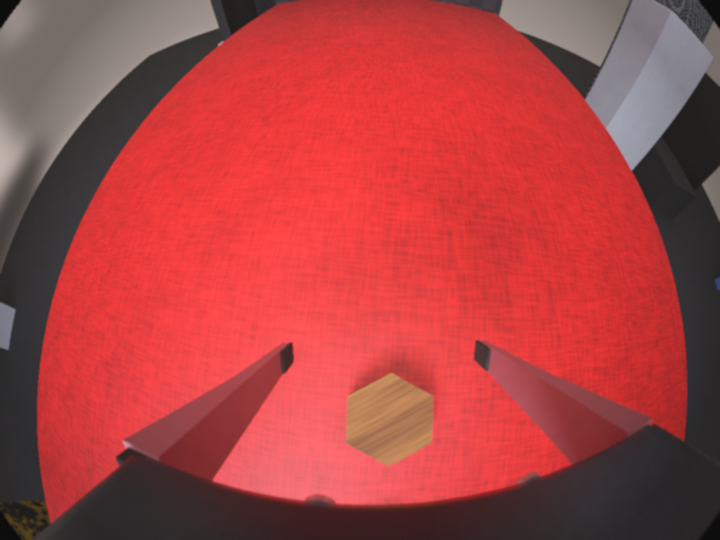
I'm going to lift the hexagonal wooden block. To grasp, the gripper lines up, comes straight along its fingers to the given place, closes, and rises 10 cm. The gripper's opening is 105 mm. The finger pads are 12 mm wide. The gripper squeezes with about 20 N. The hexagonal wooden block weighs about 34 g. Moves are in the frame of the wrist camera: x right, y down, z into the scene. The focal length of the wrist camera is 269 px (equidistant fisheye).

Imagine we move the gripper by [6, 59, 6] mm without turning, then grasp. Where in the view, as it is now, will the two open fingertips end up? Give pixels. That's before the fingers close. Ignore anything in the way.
[311, 431] and [468, 427]

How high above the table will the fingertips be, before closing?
14 mm

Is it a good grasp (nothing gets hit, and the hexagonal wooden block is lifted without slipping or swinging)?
Yes.

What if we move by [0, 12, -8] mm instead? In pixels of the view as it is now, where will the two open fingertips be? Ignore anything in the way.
[291, 376] and [477, 373]
